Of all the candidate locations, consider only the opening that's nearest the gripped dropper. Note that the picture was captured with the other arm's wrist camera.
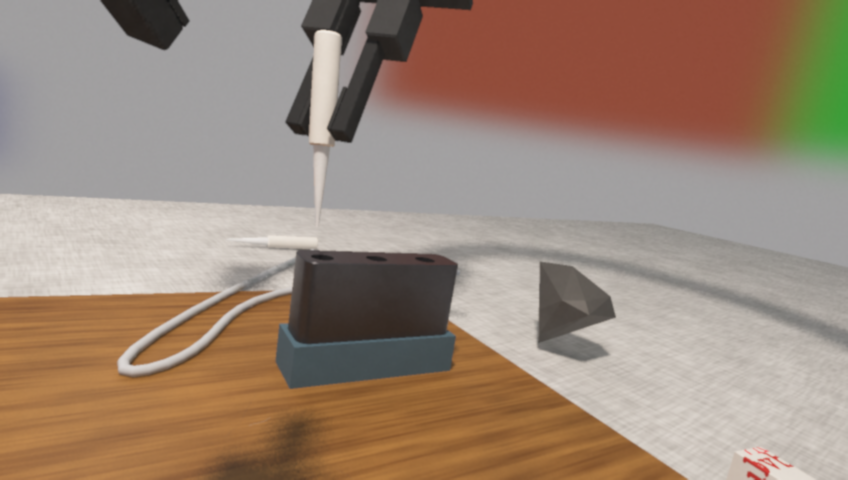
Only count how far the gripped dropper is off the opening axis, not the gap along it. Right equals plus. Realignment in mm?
4.8 mm
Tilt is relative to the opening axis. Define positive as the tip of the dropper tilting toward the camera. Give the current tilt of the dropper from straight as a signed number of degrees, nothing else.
4.2
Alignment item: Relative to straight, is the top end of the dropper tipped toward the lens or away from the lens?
The top end is tipped 4.2° away from the lens.
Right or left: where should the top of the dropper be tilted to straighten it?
right
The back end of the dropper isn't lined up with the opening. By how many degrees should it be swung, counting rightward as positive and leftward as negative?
+3.3°
